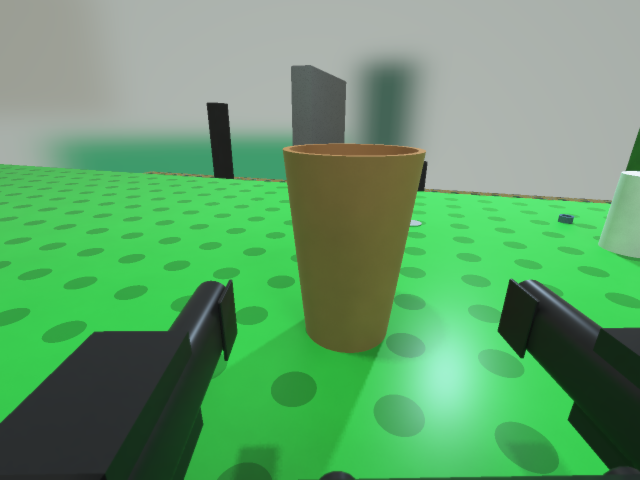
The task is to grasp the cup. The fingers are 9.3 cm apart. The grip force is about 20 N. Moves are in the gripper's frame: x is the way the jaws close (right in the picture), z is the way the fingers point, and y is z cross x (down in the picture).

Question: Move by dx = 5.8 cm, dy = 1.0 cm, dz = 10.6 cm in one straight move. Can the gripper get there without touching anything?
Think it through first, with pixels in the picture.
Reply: Path of the gripper's tip: (370, 306) to (430, 232)
Height above the table: 6.6 cm to 5.6 cm
After 6.3 cm, a finger hits the cup at (319, 238).
Answer: No.

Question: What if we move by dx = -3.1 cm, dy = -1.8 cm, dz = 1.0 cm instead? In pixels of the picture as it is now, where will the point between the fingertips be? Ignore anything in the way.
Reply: (282, 248)

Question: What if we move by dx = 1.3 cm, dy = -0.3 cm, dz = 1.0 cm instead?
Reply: (402, 284)

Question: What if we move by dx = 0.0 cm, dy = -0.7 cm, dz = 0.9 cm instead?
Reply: (367, 274)

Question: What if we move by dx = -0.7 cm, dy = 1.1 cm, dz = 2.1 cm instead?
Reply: (343, 301)
